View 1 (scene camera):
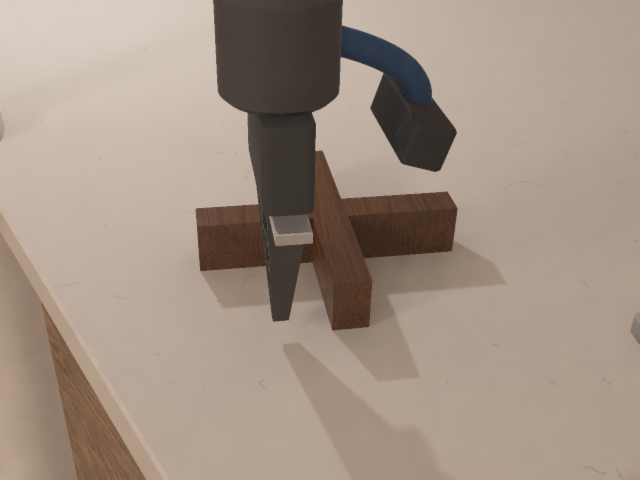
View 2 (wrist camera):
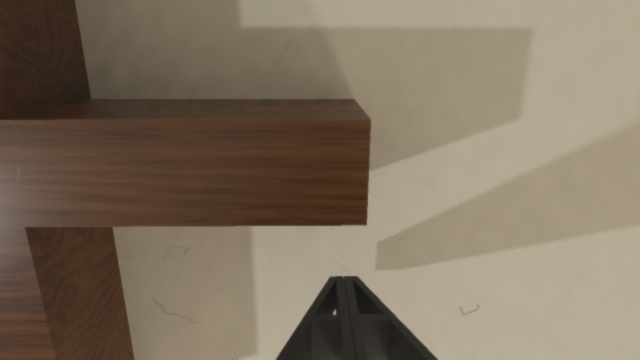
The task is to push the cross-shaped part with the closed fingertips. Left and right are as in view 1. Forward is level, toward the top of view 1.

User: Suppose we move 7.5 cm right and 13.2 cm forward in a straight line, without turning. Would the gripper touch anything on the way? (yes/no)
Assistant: yes
